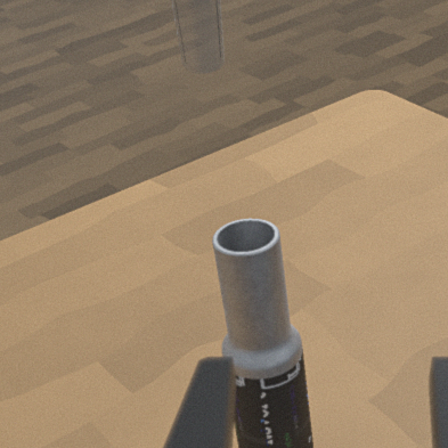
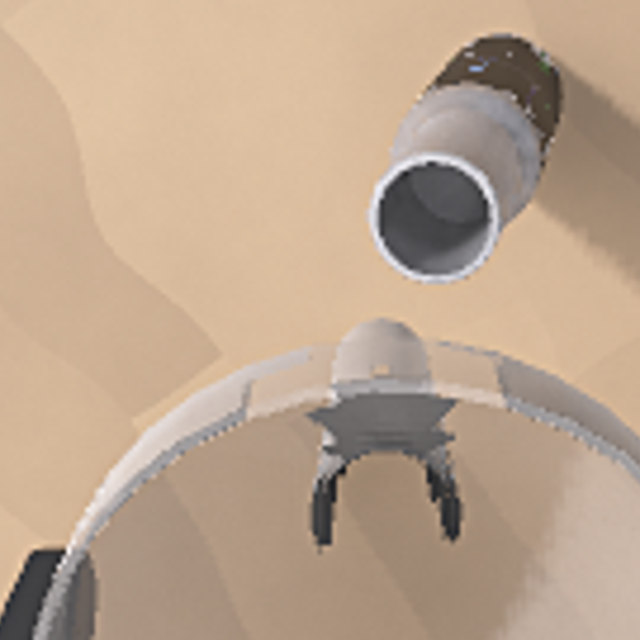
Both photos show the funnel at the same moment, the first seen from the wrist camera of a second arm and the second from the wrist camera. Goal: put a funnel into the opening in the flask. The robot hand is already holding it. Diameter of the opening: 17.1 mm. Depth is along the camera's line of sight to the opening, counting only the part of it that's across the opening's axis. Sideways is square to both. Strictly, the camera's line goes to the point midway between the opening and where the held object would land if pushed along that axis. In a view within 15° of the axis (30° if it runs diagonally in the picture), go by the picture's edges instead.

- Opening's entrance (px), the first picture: [245, 235]
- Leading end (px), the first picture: [203, 61]
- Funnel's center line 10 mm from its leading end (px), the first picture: [199, 26]
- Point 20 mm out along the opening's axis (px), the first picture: [237, 175]
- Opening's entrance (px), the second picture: [434, 219]
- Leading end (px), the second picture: [381, 363]
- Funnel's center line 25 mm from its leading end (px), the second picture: [383, 430]
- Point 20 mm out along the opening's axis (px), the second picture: [415, 254]
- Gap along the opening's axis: 0.0540 m
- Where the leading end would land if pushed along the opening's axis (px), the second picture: [439, 248]
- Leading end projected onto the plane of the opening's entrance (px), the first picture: [231, 238]

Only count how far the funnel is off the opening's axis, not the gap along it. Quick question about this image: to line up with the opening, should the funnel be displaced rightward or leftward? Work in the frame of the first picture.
It should be displaced rightward.

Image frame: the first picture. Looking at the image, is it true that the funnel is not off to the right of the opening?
Yes

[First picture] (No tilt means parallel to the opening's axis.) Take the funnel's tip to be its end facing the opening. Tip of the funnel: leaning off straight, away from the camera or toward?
Away

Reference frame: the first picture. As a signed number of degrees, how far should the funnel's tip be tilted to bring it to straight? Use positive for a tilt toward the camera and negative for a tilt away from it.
+10°

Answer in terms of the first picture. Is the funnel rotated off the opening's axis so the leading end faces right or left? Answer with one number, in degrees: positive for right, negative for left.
-2

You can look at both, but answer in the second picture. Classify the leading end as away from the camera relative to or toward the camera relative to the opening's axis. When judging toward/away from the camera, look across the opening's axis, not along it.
Away

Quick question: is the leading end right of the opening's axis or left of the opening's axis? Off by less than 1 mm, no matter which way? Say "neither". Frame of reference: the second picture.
Right

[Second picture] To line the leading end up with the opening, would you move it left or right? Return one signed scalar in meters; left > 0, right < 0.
+0.0027

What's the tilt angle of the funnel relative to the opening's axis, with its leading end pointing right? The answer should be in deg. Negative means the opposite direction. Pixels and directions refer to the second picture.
-7

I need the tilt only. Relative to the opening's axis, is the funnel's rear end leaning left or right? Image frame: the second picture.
Right
